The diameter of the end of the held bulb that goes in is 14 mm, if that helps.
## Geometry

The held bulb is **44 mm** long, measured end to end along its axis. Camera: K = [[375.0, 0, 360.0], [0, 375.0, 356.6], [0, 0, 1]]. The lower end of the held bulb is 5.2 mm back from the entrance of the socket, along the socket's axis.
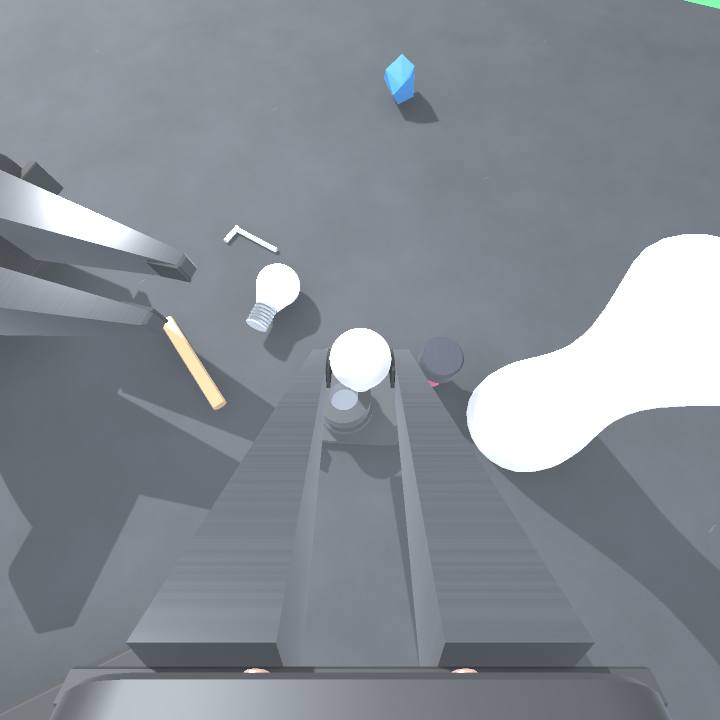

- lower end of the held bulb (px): (360, 379)
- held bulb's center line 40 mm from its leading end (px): (360, 350)
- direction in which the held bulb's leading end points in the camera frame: [0.00, 0.36, 0.93]
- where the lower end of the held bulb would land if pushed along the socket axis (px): (360, 382)
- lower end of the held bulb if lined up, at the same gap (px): (343, 393)
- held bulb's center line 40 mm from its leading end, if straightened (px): (360, 350)

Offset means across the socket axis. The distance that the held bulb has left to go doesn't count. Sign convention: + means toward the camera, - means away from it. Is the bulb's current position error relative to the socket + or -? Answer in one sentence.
The error is -.
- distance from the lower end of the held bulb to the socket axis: 0.0114 m
